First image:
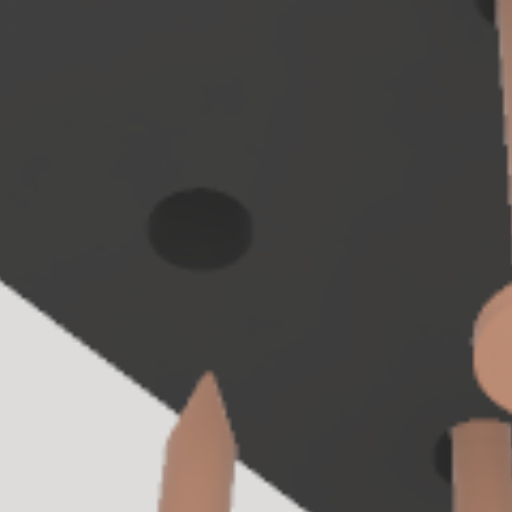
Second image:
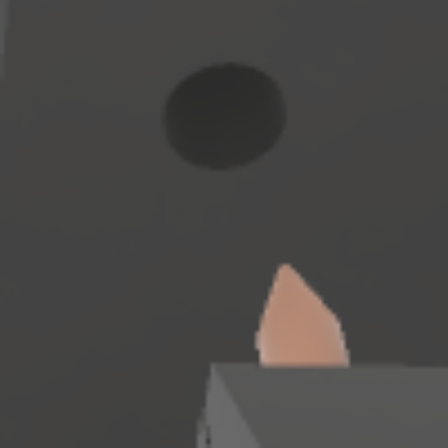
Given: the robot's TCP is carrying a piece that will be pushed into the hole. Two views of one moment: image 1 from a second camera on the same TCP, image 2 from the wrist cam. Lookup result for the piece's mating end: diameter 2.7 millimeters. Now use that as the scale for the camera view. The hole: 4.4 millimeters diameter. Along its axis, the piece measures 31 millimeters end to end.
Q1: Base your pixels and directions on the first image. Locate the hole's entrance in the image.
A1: [200, 230]
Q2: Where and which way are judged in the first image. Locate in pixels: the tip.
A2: [208, 376]
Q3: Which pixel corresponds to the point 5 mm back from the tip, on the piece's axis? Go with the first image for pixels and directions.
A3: [199, 466]
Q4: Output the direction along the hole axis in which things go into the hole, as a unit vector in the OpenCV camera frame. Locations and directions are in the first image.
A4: [0.00, -0.69, 0.72]
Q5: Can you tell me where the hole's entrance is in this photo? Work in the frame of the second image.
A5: [224, 117]
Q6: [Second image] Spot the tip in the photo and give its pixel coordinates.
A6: [284, 269]
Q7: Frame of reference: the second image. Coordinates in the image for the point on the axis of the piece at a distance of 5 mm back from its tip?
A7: [303, 354]
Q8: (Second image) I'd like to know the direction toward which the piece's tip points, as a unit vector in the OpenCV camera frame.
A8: [0.00, -0.56, 0.83]
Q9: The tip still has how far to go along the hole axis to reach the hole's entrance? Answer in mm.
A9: 9.4 mm
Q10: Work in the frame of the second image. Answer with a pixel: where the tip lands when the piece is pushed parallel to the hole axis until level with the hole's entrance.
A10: [247, 117]
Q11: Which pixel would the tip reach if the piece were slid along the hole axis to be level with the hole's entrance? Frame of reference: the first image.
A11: [214, 219]
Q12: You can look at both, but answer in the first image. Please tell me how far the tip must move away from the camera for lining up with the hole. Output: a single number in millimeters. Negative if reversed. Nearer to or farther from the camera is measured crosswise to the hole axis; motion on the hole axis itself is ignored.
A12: +0.6
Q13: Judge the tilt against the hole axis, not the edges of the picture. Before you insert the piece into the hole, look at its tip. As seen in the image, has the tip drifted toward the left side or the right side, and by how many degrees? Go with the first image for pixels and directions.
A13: The right side, 3 degrees
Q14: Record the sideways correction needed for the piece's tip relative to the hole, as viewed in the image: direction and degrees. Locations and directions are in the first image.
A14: Left, 3°
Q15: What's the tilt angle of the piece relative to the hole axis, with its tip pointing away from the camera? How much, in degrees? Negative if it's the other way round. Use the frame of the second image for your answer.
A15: +3
